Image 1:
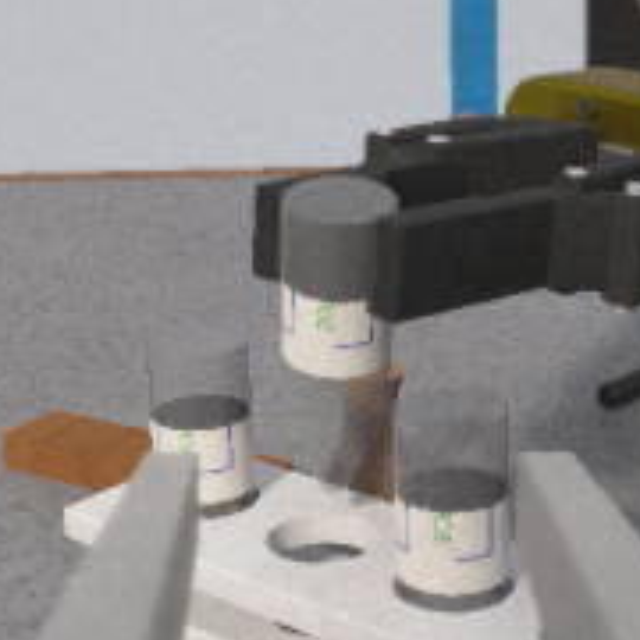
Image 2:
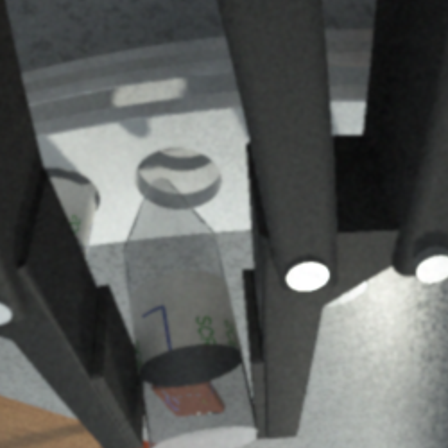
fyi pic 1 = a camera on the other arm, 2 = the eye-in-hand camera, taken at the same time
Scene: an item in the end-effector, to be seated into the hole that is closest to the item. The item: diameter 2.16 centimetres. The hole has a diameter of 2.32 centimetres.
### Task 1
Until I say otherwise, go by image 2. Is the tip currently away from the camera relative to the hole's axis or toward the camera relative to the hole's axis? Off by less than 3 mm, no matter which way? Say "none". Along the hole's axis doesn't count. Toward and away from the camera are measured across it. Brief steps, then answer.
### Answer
Image 2: tip at [159, 185], hole at [178, 180]
Image 1: tip at [332, 486], hole at [321, 538]
Let g be the gap along the axis, d the offset away from image 2's camera, and s the offset to the right in image 2
s ≈ -4.6 mm
In image 2 it looks 1.4 mm out along the axis: 0.69 g + 0.72 d + 0.02 s = 1.4
In image 1 it looks 10.5 mm out along the axis: 0.91 g - 0.22 d - 0.36 s = 10.5
Solving: g = 8.3 mm, d = -5.9 mm
Answer: Toward

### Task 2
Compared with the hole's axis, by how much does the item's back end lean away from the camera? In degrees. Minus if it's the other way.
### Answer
3

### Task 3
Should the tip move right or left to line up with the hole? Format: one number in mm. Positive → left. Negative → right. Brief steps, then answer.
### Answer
Tip at [159, 185], hole at [178, 180]
Gap along the axis ≈ 8.3 mm
Pushed straight in, it lands at [162, 162]
Its miss has a component of 17.5 px left
Scale that way ≈ 3.84 px/mm
Offset = 17.5 / 3.84 = 4.6 mm
Answer: -4.6

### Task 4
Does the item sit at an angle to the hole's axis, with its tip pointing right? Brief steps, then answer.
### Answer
Tip at [159, 185]
50 mm back along its center line: [191, 370]
If it were straight, that would be at [142, 365]
The difference has a component of 50.1 px right
At about 4.98 px/mm, that's 50.1 / 4.98 = 10.1 mm
Its back end leans asin(10.1 / 50) = 12° that way, so its tip points left
Answer: No
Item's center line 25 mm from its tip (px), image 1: [335, 383]
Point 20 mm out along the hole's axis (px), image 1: [318, 447]
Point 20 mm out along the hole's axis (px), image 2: [173, 236]
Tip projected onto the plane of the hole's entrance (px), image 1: [334, 523]

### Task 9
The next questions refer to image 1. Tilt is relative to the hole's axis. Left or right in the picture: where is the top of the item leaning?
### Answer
Right

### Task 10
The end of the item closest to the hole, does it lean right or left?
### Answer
It leans left.

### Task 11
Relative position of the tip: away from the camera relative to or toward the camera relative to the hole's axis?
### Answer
Away

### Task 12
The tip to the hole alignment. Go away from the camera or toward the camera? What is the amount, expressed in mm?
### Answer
Toward, 7.0 mm
